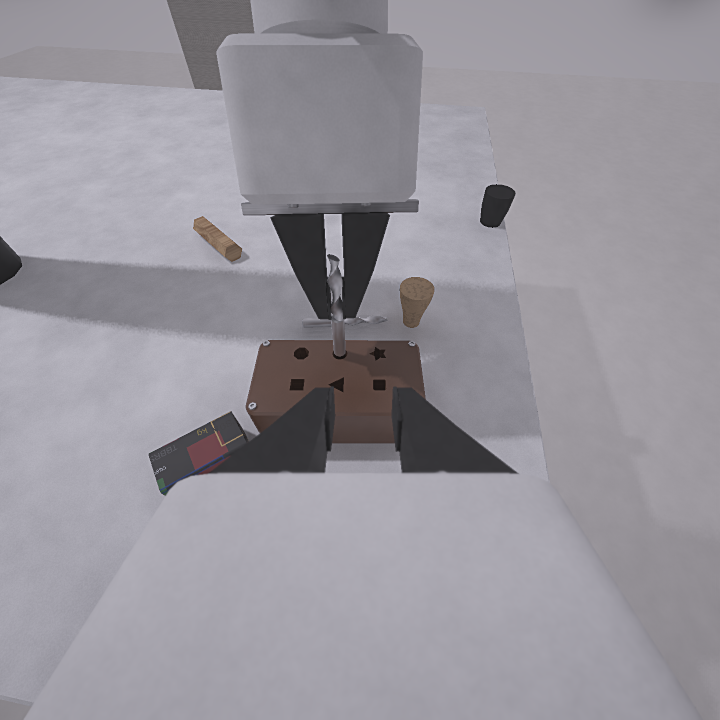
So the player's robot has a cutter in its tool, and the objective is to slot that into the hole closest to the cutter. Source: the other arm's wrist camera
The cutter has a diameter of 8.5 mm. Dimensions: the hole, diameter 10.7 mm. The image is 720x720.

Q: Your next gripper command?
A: It's lined up and straight, so slide it straight in.
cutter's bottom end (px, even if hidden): (339, 352)
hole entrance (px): (339, 353)
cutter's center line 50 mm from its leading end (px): (336, 300)
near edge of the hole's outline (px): (340, 359)
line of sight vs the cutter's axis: 38°
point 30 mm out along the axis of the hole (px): (337, 325)
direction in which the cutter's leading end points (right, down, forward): [-0.01, 0.59, 0.81]
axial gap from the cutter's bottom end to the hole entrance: 2 mm
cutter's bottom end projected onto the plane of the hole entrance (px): (339, 353)
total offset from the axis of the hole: 0 mm
